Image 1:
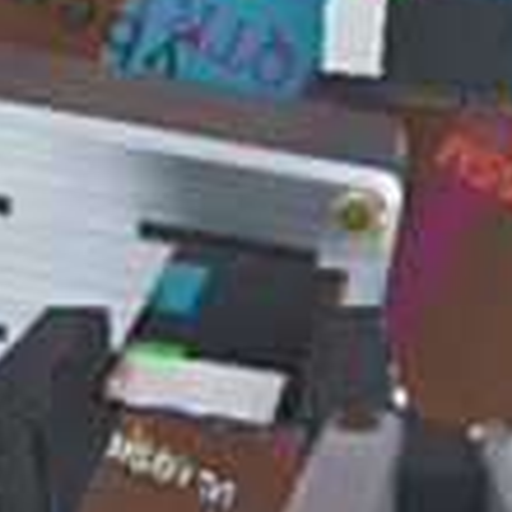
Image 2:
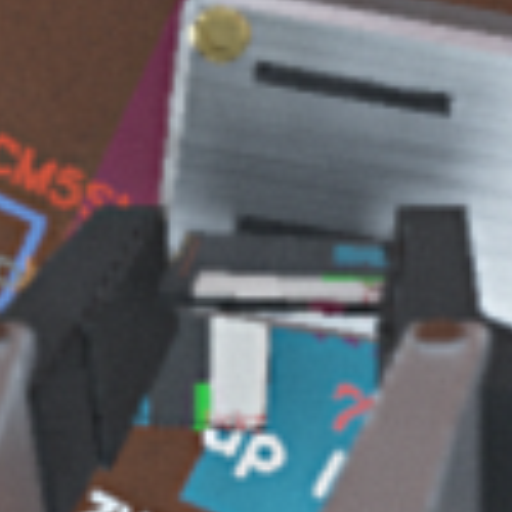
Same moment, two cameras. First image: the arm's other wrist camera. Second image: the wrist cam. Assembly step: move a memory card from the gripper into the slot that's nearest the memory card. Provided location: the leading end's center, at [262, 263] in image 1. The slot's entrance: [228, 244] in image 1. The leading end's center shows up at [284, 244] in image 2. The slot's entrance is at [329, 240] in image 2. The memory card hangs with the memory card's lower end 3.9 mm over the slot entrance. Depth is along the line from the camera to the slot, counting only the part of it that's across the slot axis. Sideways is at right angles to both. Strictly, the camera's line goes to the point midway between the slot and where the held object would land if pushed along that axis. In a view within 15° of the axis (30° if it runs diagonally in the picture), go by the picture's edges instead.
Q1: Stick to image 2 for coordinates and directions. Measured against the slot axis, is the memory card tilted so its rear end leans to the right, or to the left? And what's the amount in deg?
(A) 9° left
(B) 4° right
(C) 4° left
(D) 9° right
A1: B

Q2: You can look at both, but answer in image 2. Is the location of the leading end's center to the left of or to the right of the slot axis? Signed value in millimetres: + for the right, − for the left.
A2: -5

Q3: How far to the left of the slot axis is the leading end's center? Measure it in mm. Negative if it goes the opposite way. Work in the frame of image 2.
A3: 5

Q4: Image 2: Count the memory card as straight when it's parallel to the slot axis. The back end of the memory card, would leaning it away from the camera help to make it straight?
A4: Yes

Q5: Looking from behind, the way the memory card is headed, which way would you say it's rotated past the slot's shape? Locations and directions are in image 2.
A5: Counterclockwise.

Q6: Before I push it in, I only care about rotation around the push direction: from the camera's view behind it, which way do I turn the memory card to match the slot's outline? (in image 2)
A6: Clockwise

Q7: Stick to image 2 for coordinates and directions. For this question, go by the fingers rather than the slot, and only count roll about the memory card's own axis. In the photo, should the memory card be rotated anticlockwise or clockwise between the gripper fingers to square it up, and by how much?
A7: It should be rotated 5° anticlockwise between the fingers.
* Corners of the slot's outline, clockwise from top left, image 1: [138, 219], [319, 250], [316, 270], [137, 238]
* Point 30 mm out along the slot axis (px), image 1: [188, 357]
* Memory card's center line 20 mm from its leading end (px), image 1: [223, 352]
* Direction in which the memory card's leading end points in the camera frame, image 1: [0.13, -0.57, 0.81]
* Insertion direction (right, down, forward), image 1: [0.01, -0.48, 0.88]
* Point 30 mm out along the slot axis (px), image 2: [300, 325]
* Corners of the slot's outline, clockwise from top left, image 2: [234, 213], [426, 245], [422, 266], [231, 235]
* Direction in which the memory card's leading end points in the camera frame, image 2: [-0.15, -0.17, 0.97]
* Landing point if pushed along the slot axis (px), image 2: [288, 234]
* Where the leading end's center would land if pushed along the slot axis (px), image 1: [266, 250]
